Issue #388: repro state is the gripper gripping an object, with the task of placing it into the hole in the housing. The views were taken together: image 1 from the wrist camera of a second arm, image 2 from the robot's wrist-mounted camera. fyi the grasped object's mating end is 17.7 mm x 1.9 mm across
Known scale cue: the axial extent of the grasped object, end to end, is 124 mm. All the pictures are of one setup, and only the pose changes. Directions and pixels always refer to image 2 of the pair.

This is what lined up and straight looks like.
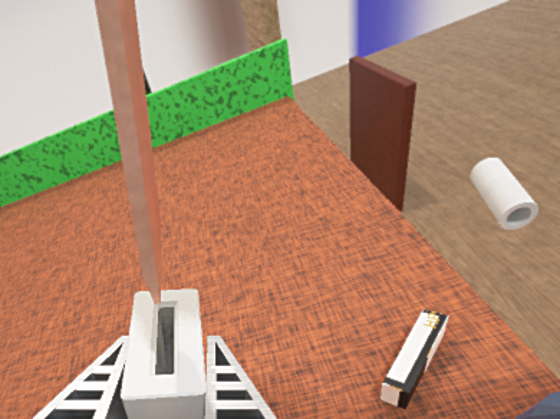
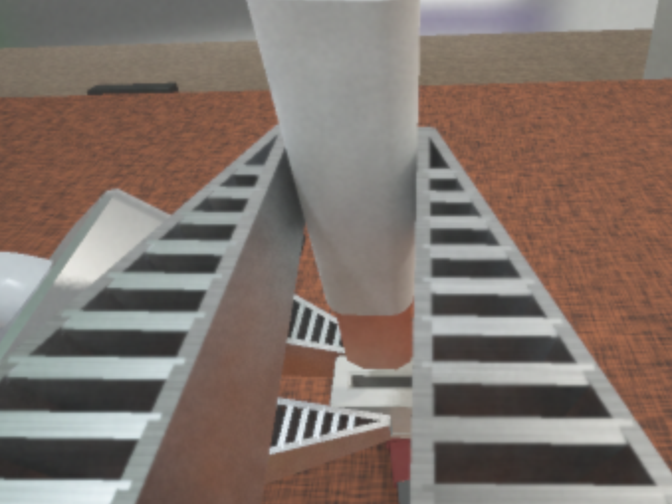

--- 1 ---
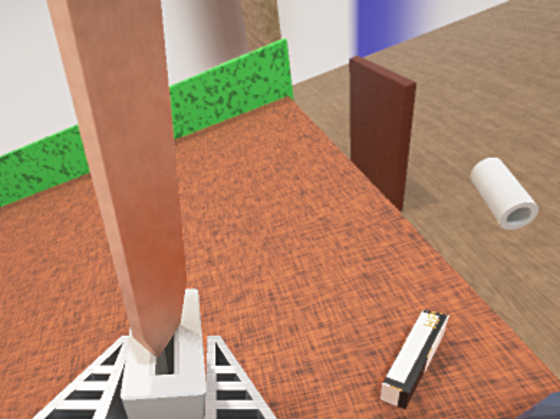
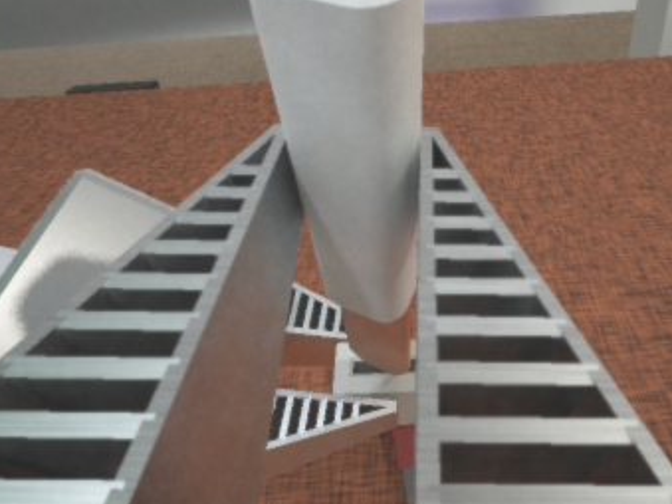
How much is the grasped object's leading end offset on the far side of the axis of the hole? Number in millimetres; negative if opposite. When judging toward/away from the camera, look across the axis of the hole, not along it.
-0.3

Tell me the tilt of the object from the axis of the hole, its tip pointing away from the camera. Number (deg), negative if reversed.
-1

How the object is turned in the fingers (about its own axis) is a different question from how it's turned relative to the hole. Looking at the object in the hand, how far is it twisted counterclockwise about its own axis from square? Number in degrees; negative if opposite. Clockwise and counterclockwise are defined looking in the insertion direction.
-21

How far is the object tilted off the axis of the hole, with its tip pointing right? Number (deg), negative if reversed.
-1
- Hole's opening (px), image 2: (386, 365)
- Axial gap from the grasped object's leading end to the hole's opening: 0.2 mm

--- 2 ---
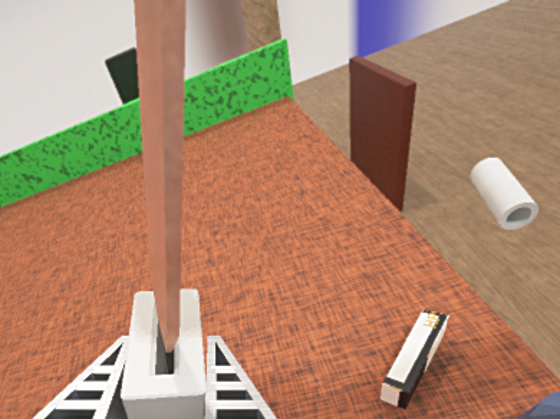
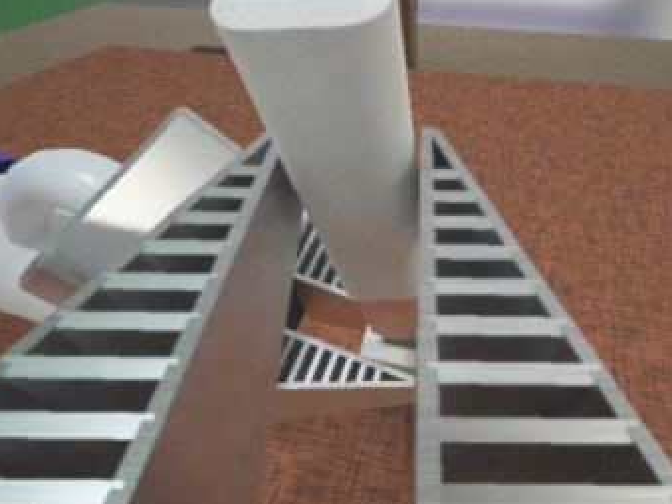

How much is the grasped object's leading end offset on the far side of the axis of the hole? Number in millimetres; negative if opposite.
0.5

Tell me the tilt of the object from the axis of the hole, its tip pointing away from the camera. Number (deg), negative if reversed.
4

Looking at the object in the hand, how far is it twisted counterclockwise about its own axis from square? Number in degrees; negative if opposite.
0

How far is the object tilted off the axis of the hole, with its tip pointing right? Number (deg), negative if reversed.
4
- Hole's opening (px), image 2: (412, 341)
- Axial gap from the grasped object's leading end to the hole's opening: 2.4 mm

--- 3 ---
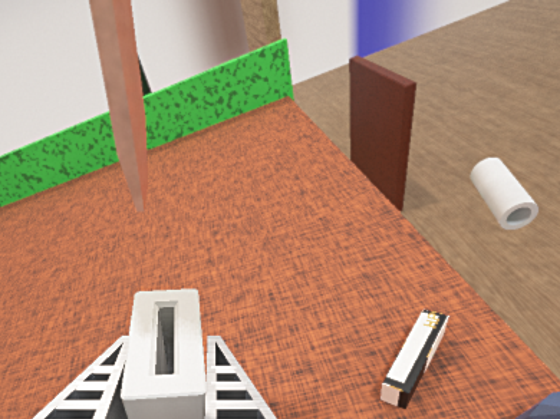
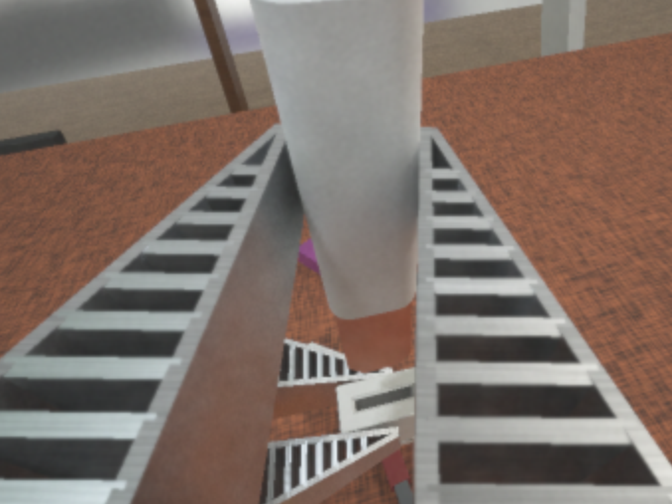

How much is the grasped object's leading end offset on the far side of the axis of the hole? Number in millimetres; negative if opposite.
0.4

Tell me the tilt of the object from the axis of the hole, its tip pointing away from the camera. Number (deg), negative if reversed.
0

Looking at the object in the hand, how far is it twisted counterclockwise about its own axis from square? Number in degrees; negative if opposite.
14

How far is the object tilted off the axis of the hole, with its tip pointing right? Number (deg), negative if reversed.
0
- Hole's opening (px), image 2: (383, 397)
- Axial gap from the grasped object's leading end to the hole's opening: 26.5 mm

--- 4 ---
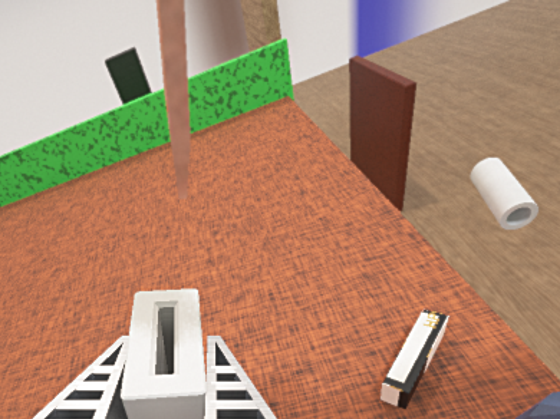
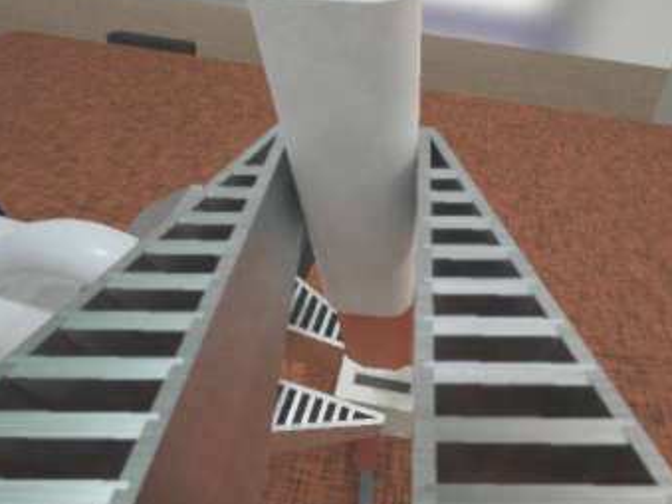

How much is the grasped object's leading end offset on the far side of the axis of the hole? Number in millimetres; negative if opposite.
-5.1

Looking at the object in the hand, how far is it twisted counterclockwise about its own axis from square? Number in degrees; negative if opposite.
-4

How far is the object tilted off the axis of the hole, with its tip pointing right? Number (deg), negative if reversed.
7
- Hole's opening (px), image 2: (382, 382)
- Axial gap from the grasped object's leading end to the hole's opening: 29.4 mm

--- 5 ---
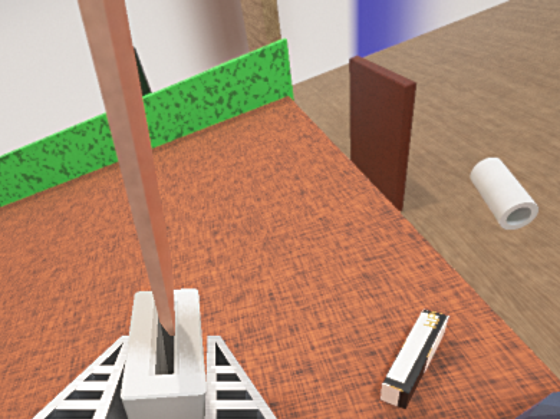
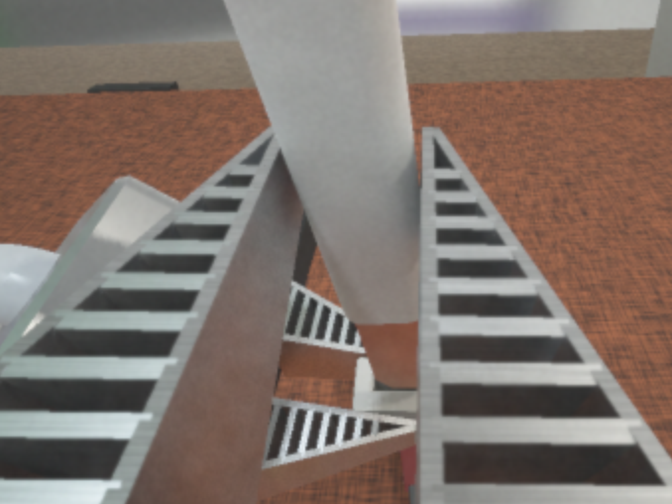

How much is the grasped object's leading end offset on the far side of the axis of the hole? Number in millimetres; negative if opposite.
-1.7

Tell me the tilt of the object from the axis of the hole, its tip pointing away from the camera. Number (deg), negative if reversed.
-3

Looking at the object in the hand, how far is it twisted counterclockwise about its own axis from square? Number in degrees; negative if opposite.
0

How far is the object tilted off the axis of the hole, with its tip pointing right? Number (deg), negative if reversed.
6
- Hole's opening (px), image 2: (406, 383)
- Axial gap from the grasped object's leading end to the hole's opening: 3.4 mm
